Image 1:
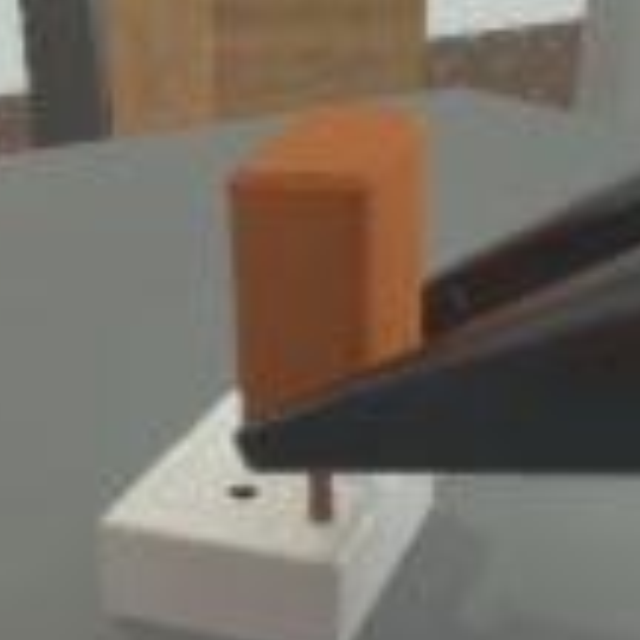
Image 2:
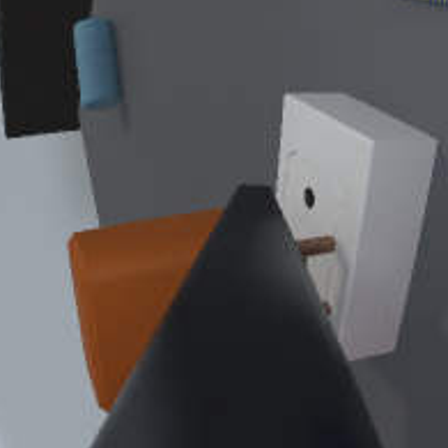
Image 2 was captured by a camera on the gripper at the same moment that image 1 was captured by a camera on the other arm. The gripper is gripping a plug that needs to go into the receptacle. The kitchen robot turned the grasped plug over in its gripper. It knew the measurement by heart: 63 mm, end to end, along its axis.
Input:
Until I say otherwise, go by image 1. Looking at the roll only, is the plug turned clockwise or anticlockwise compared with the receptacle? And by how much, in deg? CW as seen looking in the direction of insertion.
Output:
2 degrees anticlockwise
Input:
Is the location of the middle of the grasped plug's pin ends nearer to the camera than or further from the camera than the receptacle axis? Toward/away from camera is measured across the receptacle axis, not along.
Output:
nearer
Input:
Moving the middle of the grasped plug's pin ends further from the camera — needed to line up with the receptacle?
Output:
yes
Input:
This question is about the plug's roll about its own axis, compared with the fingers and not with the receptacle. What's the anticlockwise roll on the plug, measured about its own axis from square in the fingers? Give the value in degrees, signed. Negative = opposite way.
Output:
7
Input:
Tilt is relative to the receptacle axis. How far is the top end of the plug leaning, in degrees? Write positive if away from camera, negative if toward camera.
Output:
-2°
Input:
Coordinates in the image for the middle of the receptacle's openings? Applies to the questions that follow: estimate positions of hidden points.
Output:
[262, 470]
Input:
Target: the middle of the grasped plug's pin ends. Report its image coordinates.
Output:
[336, 494]
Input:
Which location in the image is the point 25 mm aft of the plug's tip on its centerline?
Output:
[334, 365]
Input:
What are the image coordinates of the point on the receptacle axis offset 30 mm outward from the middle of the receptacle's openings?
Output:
[259, 317]
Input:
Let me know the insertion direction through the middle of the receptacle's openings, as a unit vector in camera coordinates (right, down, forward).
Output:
[0.04, 0.88, 0.48]
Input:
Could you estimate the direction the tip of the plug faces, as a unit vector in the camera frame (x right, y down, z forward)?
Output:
[0.07, 0.86, 0.51]
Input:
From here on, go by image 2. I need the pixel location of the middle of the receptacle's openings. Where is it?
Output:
[305, 230]
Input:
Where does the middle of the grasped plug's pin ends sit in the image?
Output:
[330, 277]
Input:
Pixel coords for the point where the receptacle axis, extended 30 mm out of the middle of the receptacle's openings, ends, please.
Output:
[200, 242]
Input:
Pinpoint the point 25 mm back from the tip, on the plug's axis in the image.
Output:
[238, 294]
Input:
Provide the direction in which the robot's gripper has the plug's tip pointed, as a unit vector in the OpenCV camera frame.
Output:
[0.94, -0.20, 0.28]
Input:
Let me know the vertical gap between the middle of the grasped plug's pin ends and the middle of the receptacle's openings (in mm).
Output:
1
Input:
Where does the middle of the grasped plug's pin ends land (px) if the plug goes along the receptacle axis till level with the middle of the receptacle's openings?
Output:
[332, 277]
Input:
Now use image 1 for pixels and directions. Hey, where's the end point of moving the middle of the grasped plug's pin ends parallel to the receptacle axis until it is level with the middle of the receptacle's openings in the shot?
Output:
[336, 497]
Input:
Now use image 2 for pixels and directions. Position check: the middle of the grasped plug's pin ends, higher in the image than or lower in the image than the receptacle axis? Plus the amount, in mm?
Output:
13 mm lower
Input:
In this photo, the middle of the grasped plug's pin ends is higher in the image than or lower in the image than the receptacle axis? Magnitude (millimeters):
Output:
13 mm lower
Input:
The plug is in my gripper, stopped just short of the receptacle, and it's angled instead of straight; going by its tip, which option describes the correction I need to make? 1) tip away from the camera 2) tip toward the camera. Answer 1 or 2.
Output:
1
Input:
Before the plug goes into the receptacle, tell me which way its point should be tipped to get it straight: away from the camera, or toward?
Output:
Away
